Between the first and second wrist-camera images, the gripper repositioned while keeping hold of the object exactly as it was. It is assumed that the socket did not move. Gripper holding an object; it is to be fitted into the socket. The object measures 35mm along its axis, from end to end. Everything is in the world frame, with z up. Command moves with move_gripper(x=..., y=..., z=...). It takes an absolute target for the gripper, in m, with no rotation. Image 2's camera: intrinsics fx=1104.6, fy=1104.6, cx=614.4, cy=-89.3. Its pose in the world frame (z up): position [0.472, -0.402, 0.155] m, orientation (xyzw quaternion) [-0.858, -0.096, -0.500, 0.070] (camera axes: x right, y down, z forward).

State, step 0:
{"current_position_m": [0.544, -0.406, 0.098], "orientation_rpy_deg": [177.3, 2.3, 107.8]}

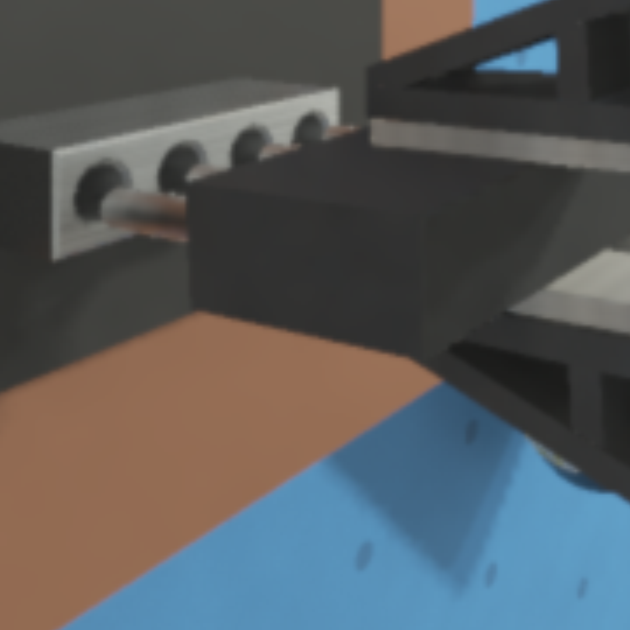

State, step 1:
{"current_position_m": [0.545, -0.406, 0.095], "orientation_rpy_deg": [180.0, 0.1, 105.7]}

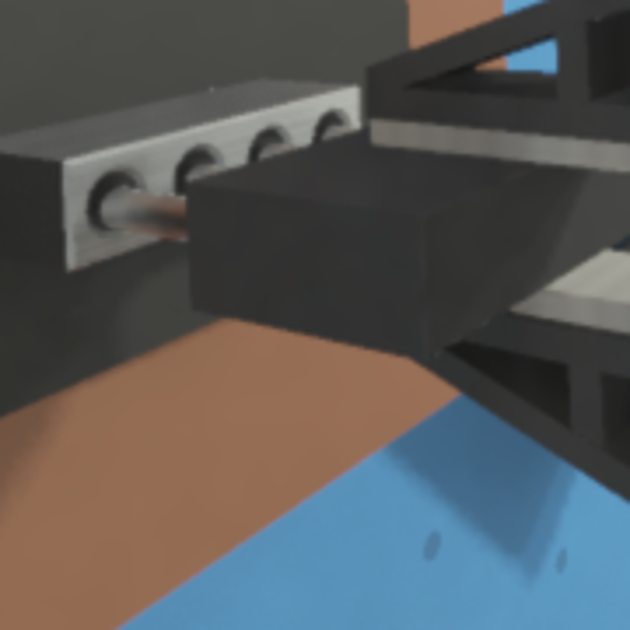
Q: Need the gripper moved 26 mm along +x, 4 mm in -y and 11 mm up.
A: move_gripper(x=0.571, y=-0.410, z=0.106)
